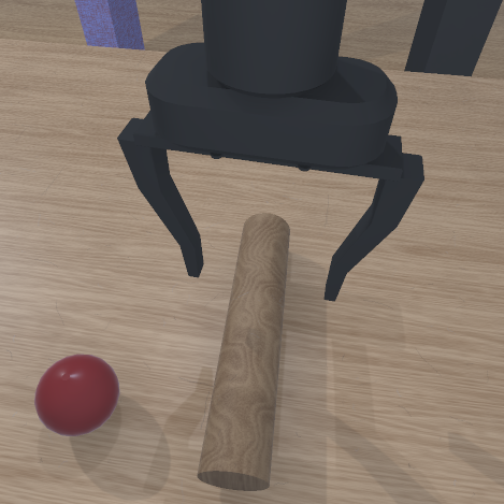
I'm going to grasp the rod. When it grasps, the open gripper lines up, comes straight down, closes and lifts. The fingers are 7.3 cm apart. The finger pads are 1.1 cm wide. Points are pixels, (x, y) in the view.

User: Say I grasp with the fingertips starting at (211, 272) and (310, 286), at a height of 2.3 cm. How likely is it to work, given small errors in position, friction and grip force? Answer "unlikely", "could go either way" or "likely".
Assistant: could go either way
